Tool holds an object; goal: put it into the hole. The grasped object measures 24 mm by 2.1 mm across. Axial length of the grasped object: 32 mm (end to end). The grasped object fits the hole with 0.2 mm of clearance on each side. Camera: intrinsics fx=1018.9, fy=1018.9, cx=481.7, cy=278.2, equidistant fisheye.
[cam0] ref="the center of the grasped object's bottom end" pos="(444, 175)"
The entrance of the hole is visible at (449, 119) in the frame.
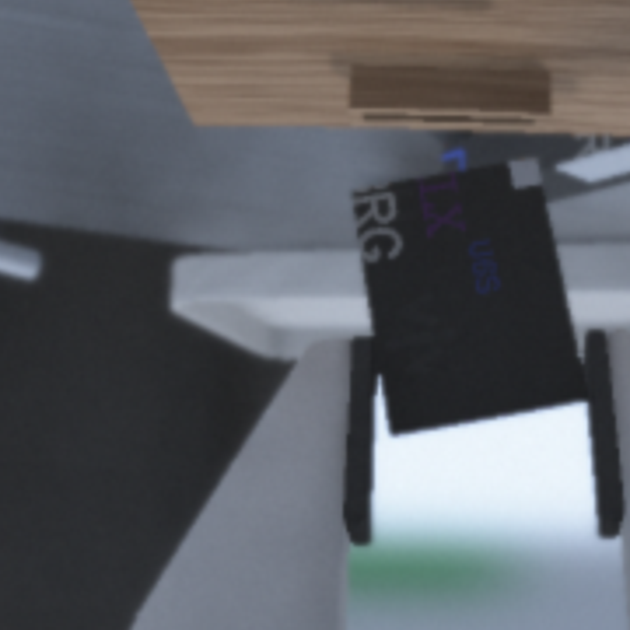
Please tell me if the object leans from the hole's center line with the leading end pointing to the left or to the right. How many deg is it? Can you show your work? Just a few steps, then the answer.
Leading end at (444, 175)
30 mm back along its center line: (486, 403)
If it were straight, that would be at (440, 410)
The difference has a component of 45.0 px to the right
At about 8.33 px/mm, that's 45.0 / 8.33 = 5.4 mm
Its rear end leans asin(5.4 / 30) = 10° that way, so its leading end points to the left
=> left, 10°

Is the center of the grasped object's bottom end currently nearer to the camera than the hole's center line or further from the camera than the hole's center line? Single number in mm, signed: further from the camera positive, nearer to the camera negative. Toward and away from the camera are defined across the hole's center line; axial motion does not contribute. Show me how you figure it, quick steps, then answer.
Leading end at (444, 175), hole at (449, 119)
Gap along the axis ≈ 11.9 mm
Pushed straight in, it lands at (445, 90)
Its miss has a component of 28.0 px nearer to the camera
Scale that way ≈ 2.85 px/mm
Offset = 28.0 / 2.85 = 9.8 mm
=> -9.8

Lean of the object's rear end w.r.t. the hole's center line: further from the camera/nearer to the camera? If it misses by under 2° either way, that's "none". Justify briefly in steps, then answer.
If it were straight, the object would be seen about 71° from end-on
It's seen about 65° from end-on
Its rear end leans 71 - 65 = 6° nearer to the camera, so its leading end points further from the camera
=> nearer

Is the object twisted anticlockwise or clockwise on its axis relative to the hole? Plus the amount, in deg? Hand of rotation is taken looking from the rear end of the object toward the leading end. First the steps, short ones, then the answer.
Across its leading end, its midline runs from (351, 192) to (536, 160)
Matched to the hole, that would run from (351, 189) to (535, 163)
So it's rolled about 5° anticlockwise
=> anticlockwise, 5°
